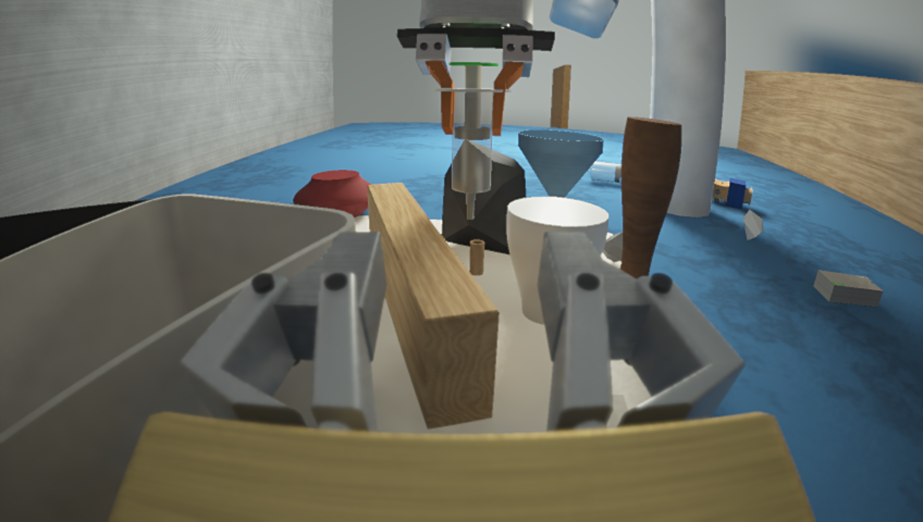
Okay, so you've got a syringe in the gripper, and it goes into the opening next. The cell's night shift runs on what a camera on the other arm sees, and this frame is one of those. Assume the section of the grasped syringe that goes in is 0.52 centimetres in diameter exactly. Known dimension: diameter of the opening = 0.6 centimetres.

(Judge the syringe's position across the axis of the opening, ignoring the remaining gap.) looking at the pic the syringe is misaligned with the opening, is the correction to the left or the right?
to the right
